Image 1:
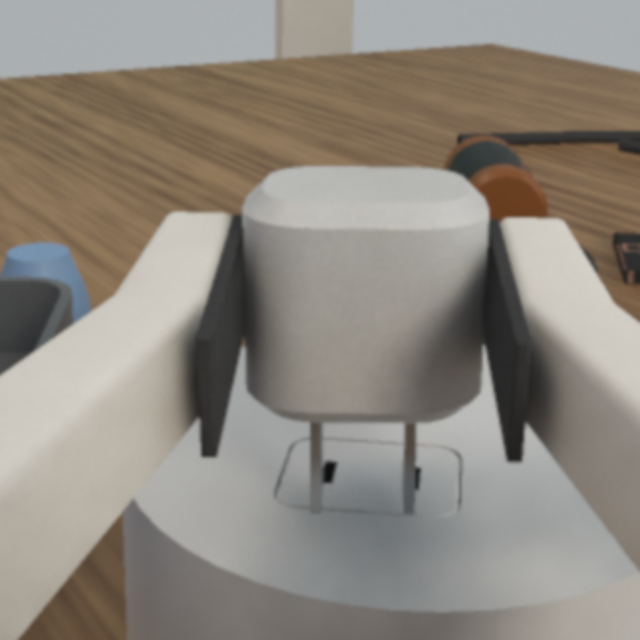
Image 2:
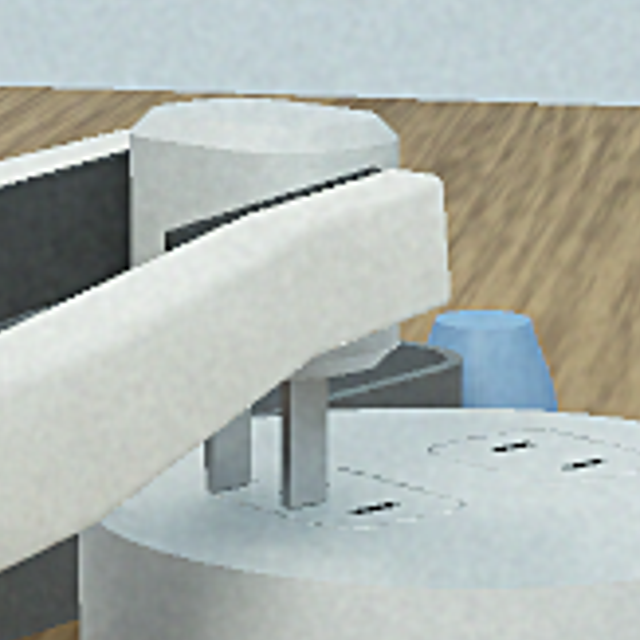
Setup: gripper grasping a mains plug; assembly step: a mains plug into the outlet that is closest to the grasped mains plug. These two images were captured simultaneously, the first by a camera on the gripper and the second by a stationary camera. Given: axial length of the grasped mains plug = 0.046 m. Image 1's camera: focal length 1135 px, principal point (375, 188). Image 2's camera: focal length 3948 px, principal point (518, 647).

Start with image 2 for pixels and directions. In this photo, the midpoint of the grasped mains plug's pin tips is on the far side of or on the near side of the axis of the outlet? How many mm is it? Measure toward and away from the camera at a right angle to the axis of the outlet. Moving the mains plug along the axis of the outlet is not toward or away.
near side, 7 mm
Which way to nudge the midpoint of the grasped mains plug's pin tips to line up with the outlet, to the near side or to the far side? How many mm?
far side, 7 mm
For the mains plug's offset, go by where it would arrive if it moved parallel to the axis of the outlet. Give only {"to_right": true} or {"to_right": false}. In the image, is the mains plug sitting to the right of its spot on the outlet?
{"to_right": false}
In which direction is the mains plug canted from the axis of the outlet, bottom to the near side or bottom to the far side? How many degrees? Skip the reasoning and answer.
near side, 1°
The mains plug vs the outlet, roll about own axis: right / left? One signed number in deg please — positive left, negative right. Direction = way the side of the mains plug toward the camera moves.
-5
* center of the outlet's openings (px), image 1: (371, 475)
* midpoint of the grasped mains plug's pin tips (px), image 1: (362, 503)
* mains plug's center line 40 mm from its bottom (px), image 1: (365, 227)
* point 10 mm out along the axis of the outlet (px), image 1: (372, 413)
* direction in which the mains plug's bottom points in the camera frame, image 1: [-0.01, 0.97, 0.25]
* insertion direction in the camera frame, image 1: [-0.03, 0.97, 0.26]
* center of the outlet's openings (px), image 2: (339, 498)
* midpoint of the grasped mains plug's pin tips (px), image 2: (266, 497)
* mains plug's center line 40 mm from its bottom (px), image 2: (264, 162)
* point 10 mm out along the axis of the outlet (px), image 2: (339, 417)
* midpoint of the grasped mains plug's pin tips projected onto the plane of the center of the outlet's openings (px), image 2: (266, 513)
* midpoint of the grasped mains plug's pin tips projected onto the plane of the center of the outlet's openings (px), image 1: (362, 515)
